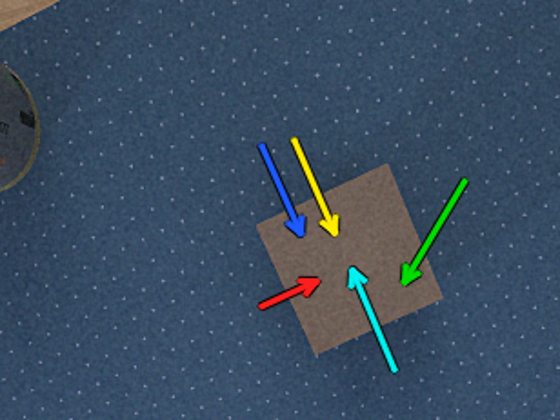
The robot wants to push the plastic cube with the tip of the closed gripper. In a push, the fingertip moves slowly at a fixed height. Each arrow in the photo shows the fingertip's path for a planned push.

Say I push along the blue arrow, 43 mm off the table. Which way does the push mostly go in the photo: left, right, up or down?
down

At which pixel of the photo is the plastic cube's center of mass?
[350, 263]

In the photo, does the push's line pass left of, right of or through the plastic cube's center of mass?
Left of it

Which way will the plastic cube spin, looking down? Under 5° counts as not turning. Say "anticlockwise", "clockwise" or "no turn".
anticlockwise
